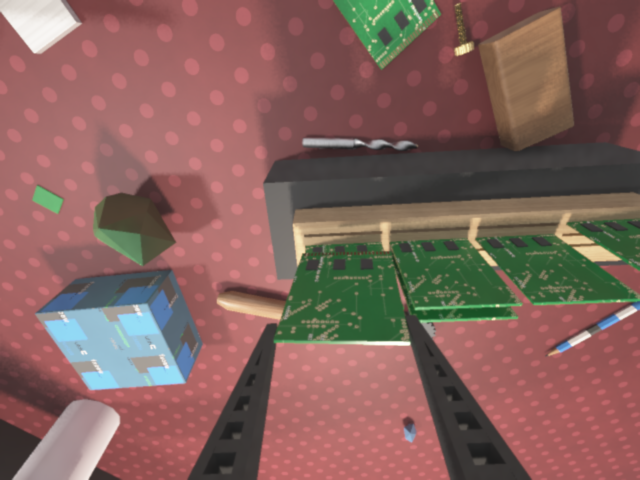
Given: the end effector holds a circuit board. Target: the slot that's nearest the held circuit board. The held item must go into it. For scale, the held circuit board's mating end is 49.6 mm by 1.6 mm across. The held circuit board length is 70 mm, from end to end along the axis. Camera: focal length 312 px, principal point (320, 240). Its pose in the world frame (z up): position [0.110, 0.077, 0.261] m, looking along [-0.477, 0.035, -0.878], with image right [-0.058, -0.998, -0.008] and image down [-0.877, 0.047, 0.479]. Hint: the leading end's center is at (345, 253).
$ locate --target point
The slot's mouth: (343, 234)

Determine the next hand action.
Swing the circuit board's rear end 5° to the right and 4° further from the camera, pivoting on its leading end. Move the circuit board 2.0 mm further from the camera. Then guide it straight in.
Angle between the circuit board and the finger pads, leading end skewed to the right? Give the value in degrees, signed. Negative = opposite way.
+5
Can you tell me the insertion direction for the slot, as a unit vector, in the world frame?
[0.00, 0.00, -1.00]
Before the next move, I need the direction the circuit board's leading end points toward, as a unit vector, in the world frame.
[-0.06, -0.09, -0.99]
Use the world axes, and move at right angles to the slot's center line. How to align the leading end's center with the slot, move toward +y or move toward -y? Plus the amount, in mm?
-y, 0.1 mm
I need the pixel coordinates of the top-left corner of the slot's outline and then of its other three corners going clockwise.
(304, 234), (382, 230), (382, 233), (304, 237)
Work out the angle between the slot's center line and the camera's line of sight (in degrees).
28°
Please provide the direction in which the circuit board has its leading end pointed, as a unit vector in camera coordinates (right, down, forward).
[0.10, -0.43, 0.90]
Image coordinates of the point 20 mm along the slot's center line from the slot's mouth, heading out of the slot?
(345, 249)
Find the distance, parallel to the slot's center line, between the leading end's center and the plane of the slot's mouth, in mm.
26.8 mm
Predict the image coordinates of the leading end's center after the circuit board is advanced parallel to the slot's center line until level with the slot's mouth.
(343, 231)
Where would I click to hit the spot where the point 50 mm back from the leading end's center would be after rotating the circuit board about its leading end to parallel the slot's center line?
(353, 314)
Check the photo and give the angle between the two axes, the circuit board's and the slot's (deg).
6°
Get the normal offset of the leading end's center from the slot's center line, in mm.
2.0 mm
